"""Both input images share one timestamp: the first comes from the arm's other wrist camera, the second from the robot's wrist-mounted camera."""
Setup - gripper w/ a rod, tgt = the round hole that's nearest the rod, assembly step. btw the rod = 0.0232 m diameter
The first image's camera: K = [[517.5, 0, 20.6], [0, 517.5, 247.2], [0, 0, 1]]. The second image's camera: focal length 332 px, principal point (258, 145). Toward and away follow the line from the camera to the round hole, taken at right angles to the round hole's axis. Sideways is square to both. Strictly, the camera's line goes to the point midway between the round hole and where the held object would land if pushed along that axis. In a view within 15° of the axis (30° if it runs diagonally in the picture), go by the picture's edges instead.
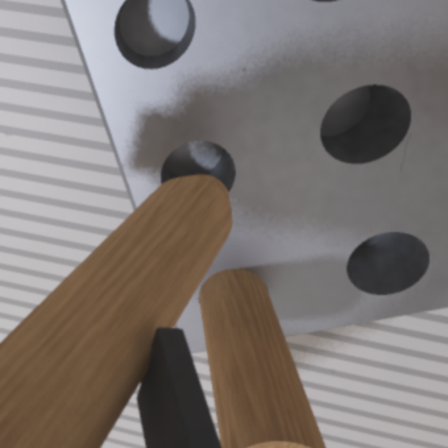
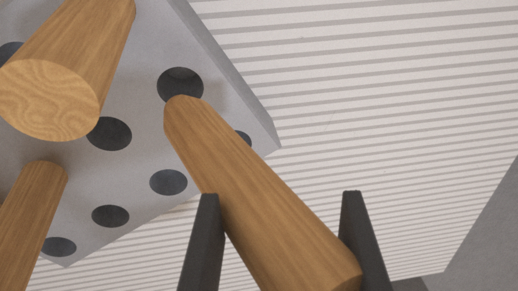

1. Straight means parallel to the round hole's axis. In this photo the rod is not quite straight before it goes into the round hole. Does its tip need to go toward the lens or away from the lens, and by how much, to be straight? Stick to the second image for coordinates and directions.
Toward the lens, 8.7°
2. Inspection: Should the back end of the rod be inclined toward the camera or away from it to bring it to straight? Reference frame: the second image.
The back end should be inclined 8.7° away from the camera.
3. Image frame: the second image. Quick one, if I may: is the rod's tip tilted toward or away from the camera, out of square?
Away
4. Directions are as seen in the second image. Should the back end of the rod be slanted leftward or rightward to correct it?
It should be slanted leftward.
